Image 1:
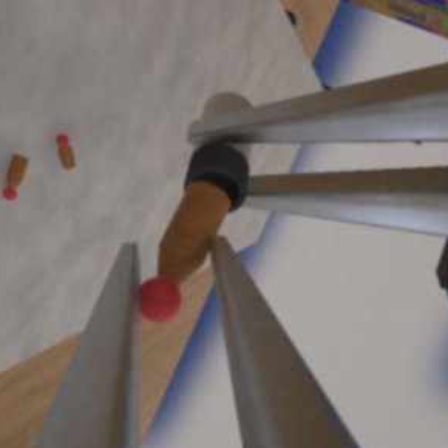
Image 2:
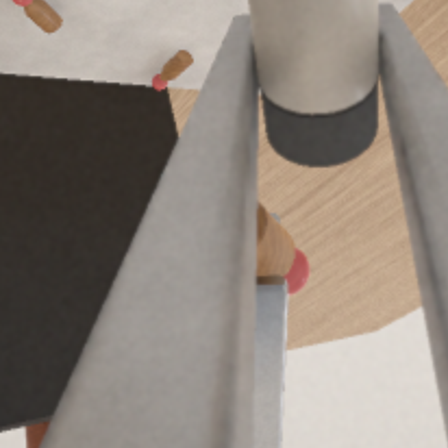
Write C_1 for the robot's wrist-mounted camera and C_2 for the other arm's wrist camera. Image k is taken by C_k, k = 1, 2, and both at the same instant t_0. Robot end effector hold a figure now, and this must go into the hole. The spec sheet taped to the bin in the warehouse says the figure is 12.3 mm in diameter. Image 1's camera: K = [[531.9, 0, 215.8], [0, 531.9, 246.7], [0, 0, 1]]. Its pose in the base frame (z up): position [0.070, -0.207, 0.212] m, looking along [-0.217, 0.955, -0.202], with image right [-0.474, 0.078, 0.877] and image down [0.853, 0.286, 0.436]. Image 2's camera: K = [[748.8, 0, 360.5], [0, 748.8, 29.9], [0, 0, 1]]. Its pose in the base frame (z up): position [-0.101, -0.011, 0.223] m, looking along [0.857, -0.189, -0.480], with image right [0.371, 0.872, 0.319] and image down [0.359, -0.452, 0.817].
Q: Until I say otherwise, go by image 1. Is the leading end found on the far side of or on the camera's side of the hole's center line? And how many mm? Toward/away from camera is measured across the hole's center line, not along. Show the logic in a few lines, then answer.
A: Image 1: leading end at (209, 195), hole at (214, 191)
Image 2: leading end at (236, 225), hole at (322, 124)
Let g be the gap along the axis, d the offset away from image 1's camera, and s the offset to the right in image 1
s ≈ -1.3 mm
In image 1 it looks 1.3 mm out along the axis: 0.66 g + 0.75 d = 1.3
In image 2 it looks 18.2 mm out along the axis: 0.7 g - 0.17 d + 0.69 s = 18.2
Solving: g = 22.8 mm, d = -18.4 mm
Answer: camera's side, 18.4 mm
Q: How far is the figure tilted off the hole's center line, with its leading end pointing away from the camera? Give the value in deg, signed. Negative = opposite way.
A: -17
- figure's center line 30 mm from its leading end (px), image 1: (162, 292)
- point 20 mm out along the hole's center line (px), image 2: (327, 196)
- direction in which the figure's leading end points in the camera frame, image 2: [-0.22, -0.54, -0.81]
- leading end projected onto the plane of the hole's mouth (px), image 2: (220, 144)
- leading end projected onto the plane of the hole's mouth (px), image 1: (219, 144)
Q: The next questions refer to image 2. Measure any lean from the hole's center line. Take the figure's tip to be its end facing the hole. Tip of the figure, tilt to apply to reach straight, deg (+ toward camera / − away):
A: -16°
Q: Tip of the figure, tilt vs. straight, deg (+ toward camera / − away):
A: 16°
